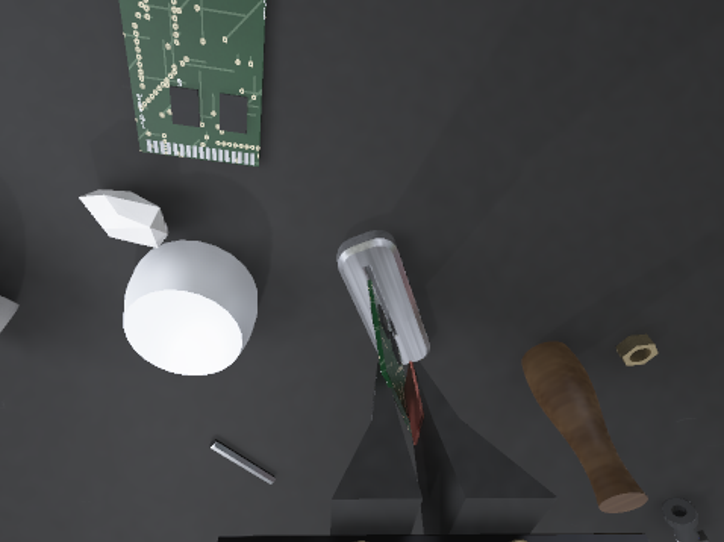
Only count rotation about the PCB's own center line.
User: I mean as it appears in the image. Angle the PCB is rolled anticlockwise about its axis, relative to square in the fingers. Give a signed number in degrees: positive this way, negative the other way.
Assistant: 22
